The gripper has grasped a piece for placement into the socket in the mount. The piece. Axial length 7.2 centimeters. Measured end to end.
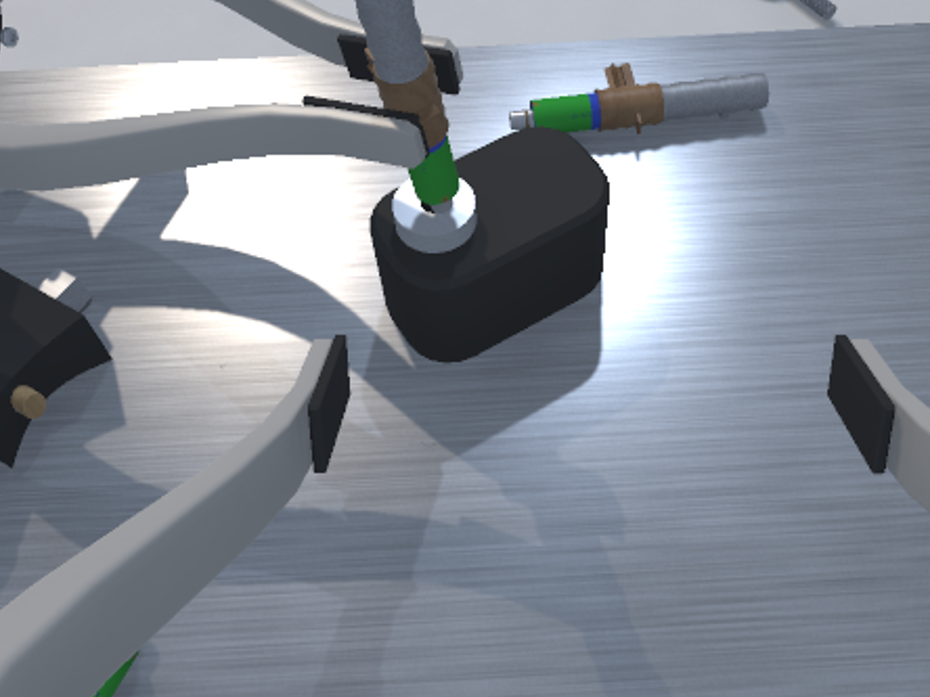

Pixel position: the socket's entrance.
[433, 203]
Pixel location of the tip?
[442, 204]
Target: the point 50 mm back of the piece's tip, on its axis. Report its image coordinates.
[392, 31]
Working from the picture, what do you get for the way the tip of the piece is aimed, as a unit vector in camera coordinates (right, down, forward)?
[0.13, 0.52, 0.85]
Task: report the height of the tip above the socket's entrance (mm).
0.4 mm
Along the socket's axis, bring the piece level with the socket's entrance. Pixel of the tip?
[442, 205]
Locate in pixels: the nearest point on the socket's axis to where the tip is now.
[433, 201]
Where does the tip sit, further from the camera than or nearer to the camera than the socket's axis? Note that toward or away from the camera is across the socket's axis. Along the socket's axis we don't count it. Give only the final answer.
Nearer
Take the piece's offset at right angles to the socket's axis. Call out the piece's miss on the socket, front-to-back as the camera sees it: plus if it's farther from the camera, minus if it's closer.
-1.1 mm
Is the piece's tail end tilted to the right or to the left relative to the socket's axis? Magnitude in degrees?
Left, 6 deg
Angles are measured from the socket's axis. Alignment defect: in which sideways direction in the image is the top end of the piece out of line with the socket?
Left
